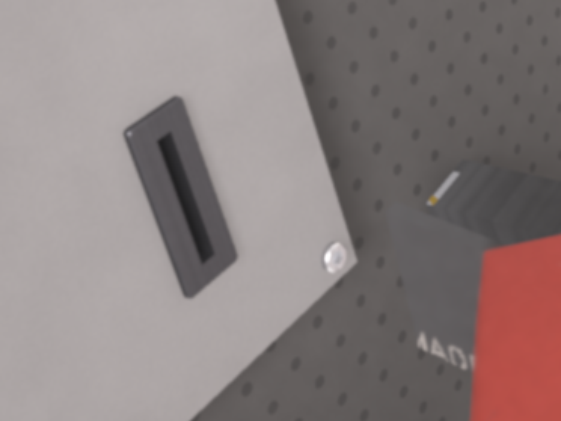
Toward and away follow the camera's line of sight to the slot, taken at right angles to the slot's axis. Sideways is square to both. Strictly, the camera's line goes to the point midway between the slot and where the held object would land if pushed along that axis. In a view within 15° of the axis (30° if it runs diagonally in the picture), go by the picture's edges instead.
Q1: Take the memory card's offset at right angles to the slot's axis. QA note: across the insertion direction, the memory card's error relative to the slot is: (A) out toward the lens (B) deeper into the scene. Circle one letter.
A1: A
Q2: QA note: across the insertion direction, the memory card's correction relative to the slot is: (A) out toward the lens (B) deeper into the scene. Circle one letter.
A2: B
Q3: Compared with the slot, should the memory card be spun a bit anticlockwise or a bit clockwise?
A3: clockwise
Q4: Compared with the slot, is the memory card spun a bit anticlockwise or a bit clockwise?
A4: anticlockwise
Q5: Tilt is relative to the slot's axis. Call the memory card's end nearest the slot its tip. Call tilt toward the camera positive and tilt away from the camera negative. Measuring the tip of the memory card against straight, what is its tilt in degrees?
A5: +6°
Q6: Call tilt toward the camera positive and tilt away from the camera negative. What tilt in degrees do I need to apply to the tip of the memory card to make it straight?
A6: -6°
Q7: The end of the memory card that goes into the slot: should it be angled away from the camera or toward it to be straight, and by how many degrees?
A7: Away from the camera, 6°
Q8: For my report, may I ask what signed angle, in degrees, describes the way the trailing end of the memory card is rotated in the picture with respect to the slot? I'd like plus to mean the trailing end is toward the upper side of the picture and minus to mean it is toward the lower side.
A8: -5°
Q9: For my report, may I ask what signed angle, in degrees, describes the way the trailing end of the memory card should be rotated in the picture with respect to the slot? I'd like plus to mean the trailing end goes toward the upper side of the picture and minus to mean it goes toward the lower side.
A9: +5°
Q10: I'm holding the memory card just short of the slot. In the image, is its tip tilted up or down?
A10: Up
